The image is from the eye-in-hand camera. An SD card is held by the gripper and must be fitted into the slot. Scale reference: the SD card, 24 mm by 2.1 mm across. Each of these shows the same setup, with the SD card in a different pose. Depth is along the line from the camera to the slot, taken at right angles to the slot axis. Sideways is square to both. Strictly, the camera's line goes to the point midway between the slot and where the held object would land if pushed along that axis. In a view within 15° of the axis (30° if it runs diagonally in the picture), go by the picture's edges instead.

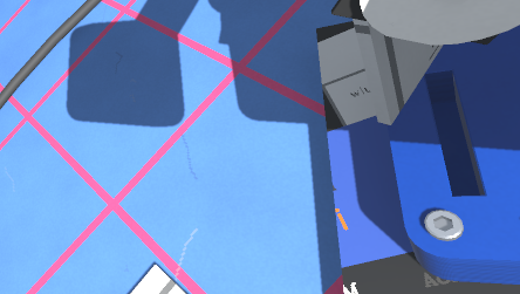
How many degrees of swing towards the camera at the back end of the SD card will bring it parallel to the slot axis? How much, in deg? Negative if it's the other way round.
8
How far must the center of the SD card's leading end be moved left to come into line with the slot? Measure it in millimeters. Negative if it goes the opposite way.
-4
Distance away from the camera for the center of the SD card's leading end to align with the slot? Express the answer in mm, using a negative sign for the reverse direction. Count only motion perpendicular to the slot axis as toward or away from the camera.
-6
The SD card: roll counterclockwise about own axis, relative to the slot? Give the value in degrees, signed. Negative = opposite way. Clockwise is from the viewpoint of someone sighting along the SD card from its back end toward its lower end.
-30
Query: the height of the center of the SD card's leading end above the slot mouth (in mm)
10

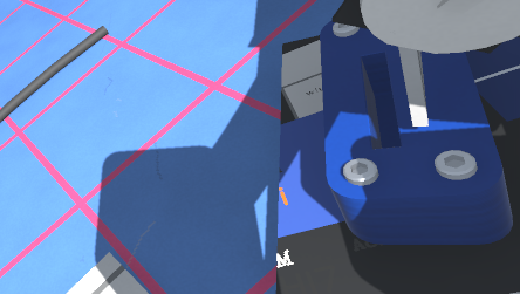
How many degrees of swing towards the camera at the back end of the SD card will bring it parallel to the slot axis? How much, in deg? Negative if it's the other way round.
-6
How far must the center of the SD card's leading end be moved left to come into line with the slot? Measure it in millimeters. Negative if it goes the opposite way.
7
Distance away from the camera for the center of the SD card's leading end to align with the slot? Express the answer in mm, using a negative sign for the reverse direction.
0
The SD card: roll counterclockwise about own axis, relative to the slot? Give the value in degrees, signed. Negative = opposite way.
-4
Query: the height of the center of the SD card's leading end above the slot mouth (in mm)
4

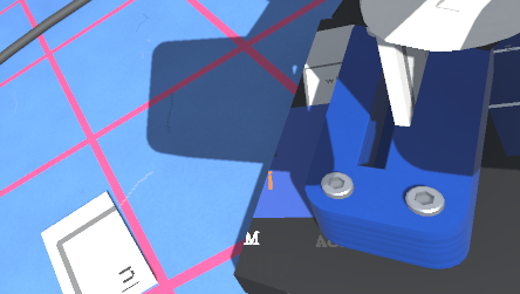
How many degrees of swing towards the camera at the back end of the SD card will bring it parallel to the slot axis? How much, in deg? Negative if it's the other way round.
-1
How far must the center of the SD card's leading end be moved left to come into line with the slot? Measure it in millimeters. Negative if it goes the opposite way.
6
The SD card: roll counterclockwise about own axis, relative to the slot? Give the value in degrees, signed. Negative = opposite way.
-2
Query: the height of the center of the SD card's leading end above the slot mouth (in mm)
8

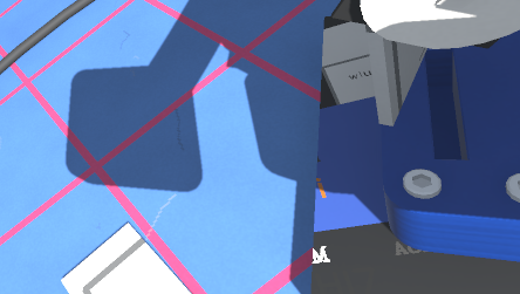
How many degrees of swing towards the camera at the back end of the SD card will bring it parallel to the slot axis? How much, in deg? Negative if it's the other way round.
0
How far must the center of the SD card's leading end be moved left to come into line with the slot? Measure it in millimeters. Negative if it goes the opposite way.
-5
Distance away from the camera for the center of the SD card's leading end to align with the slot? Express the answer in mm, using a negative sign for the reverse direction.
-1
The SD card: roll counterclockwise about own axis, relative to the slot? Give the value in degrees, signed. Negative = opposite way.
-18
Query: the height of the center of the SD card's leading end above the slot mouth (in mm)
6

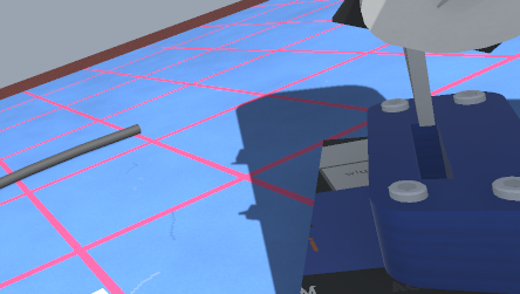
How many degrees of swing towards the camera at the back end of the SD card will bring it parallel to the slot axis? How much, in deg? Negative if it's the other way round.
-32
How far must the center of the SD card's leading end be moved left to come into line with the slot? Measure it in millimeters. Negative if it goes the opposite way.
0
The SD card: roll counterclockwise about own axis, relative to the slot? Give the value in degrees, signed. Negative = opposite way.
0
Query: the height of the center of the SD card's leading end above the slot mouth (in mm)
15

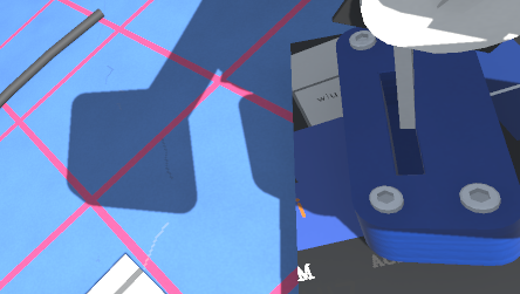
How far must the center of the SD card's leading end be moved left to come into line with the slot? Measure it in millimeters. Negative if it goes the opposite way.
2
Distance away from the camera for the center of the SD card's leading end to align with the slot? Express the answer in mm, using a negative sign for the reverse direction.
0
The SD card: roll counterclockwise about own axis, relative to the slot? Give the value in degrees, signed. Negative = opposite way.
-6
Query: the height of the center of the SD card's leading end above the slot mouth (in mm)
13

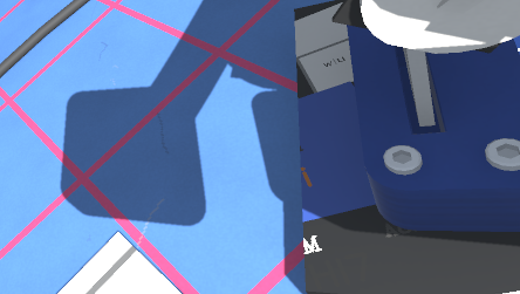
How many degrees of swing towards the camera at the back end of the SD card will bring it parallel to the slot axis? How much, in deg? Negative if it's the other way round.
0
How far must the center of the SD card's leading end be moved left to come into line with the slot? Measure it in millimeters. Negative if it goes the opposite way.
0
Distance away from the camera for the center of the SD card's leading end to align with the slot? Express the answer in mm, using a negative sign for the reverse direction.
0
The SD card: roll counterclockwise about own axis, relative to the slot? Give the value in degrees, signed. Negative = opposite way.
0
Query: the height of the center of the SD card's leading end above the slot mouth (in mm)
0
